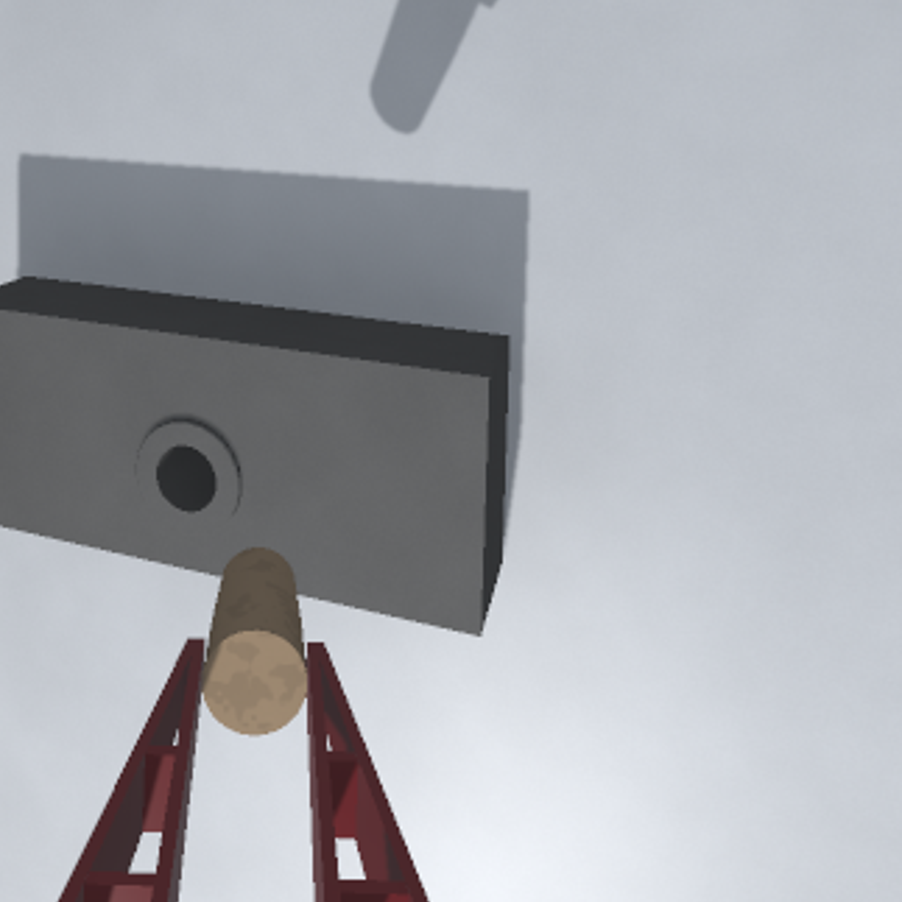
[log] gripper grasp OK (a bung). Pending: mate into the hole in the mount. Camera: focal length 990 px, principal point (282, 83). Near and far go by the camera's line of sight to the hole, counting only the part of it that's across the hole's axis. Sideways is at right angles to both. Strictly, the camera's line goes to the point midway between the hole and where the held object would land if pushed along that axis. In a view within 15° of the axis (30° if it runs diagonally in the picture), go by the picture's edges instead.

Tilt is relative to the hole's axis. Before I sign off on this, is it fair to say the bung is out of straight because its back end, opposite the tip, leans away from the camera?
No

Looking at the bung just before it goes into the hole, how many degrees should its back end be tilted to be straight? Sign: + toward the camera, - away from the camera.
-14.7°

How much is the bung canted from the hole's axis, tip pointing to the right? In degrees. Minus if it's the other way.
-14.8

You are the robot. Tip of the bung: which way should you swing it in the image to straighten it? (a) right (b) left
a

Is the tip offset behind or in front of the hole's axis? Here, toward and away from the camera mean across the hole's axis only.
in front

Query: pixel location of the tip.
(258, 584)

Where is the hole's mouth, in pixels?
(186, 478)

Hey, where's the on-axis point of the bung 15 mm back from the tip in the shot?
(256, 632)

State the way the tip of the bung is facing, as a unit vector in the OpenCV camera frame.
[-0.01, -0.01, 1.00]

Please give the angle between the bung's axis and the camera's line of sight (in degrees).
27.4

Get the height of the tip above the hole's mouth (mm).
40.8

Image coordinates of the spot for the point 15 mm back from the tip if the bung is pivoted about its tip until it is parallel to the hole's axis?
(223, 630)

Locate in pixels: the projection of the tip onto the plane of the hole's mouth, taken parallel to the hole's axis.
(328, 488)

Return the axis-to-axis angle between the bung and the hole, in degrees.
20.7
